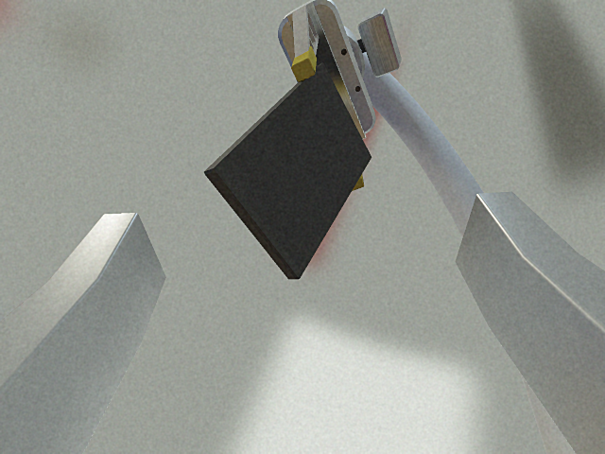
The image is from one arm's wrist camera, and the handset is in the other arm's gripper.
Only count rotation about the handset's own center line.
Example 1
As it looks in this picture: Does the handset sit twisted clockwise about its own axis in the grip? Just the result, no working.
No

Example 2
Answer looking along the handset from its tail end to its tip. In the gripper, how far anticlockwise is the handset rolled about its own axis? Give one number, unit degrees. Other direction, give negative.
-6

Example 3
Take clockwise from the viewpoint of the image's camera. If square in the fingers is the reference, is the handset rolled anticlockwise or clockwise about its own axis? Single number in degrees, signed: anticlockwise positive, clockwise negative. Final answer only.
6

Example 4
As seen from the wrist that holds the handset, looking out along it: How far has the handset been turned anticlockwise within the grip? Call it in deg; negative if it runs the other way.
-6
